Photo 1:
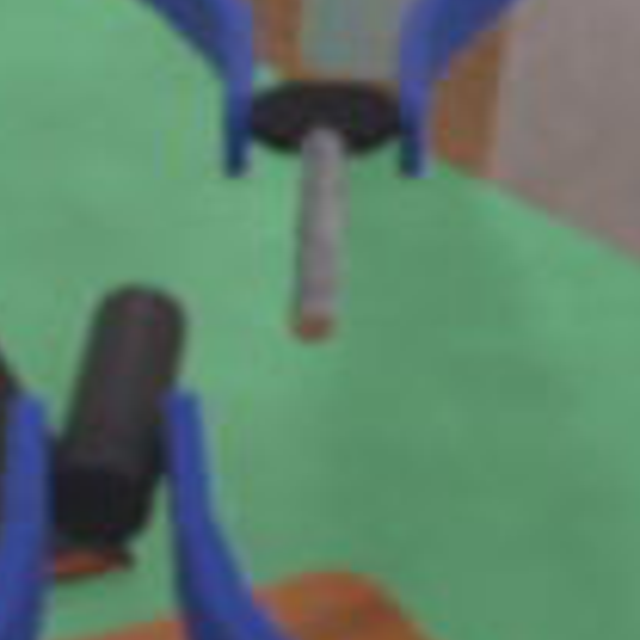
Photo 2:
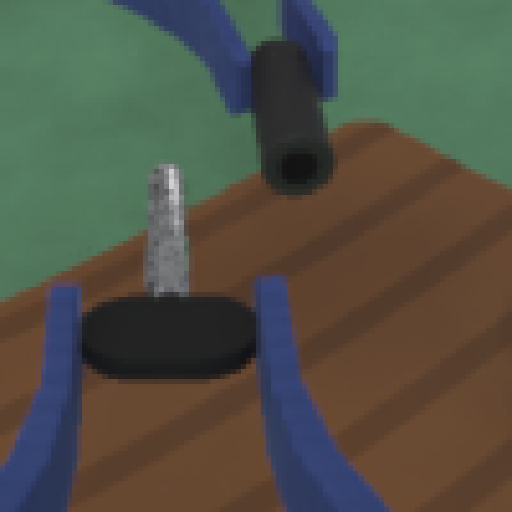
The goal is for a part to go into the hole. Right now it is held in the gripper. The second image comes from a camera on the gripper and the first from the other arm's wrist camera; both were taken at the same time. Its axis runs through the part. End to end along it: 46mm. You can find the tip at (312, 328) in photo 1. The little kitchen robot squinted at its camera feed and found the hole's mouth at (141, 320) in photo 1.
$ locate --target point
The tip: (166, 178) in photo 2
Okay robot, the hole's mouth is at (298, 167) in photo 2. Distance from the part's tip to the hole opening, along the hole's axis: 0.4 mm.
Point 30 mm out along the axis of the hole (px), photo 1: (172, 180)
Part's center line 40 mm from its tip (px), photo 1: (323, 114)
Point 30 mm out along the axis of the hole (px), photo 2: (326, 304)
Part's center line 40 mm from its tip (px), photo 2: (169, 341)
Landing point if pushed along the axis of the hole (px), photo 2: (166, 176)
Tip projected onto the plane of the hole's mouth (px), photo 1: (311, 330)
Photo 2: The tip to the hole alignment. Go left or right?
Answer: Right
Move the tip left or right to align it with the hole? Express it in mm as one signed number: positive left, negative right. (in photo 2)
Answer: -17.7
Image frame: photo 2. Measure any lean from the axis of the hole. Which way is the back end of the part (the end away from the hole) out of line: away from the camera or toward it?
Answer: Toward it
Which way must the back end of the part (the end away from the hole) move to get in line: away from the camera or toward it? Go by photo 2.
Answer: Away from the camera
